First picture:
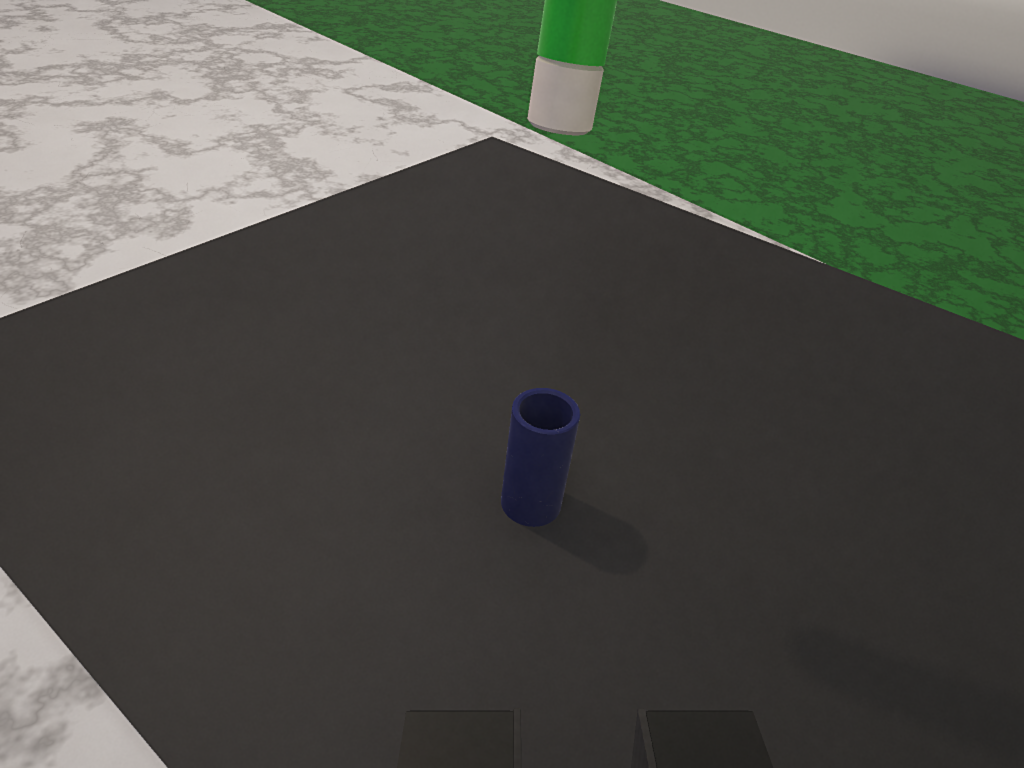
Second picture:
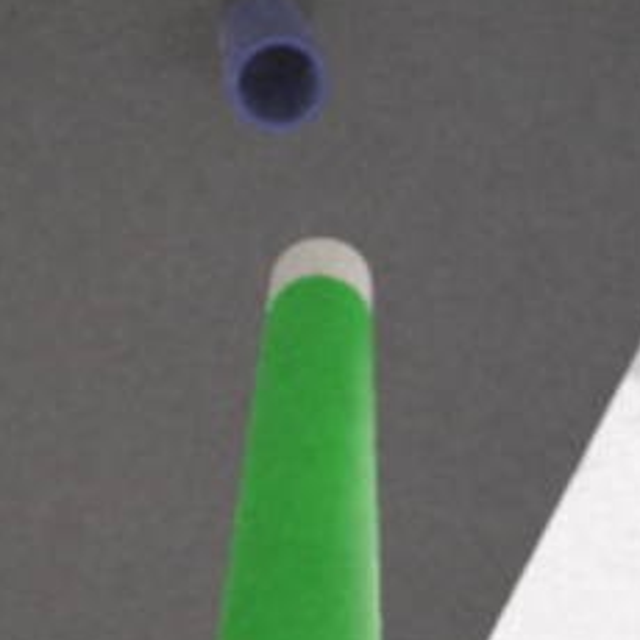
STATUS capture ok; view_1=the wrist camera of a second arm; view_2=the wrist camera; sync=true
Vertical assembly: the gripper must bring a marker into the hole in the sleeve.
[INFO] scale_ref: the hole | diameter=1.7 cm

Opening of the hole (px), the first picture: (546, 409)
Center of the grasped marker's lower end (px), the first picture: (559, 127)
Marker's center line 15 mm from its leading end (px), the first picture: (570, 58)
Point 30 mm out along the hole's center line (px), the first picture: (559, 331)
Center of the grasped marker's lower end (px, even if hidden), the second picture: (321, 281)
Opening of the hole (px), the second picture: (279, 84)
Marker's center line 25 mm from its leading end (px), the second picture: (316, 353)
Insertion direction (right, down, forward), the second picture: [0.00, -0.44, 0.90]
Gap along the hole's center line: 86 mm
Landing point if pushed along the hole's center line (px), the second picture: (275, 121)
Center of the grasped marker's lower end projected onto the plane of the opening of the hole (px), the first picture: (522, 400)
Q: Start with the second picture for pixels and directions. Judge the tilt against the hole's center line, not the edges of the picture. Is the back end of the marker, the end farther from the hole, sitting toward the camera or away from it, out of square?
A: Toward the camera
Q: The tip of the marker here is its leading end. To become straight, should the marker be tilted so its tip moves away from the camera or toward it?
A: It should be tilted so its tip moves toward the camera.
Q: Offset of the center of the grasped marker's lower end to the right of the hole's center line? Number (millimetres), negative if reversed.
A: -3
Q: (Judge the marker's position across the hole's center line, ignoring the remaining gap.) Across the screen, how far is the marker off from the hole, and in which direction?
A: 3 mm to the left
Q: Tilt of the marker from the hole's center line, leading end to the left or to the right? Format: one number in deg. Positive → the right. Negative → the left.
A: 8
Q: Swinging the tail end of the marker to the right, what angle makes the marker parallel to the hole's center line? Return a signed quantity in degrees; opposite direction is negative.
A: 8
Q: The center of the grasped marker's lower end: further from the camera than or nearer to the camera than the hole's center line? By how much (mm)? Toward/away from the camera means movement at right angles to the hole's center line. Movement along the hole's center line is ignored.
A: 8 mm further
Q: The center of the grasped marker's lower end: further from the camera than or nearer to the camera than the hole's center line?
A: Further
